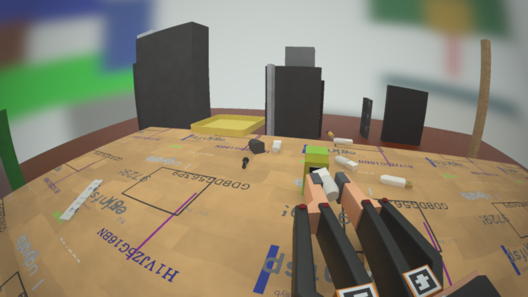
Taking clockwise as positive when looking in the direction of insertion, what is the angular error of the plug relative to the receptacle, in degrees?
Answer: -19°
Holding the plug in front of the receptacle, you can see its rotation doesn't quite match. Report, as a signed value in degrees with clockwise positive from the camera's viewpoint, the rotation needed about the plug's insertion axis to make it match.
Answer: +19 degrees
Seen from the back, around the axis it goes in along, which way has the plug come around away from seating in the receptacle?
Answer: Counterclockwise
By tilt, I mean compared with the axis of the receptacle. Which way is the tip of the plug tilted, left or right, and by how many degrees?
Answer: Left, 14 degrees
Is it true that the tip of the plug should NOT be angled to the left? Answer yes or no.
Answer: yes
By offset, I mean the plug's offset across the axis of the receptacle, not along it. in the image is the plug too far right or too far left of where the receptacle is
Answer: too far right
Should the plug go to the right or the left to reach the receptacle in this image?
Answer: The left
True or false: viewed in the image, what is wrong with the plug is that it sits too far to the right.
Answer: True
